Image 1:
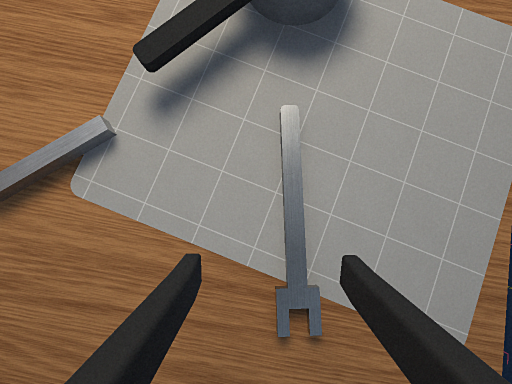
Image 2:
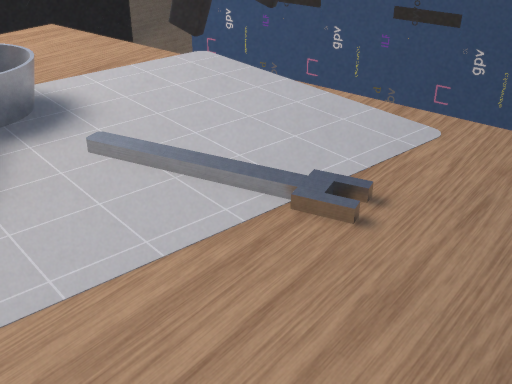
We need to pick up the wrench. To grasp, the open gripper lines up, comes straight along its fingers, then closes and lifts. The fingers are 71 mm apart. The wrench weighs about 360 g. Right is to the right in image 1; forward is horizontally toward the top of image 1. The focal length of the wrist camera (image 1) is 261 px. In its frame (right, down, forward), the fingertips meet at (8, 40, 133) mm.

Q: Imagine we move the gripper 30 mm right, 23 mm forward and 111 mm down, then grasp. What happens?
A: It's held firmly, and lifts cleanly.
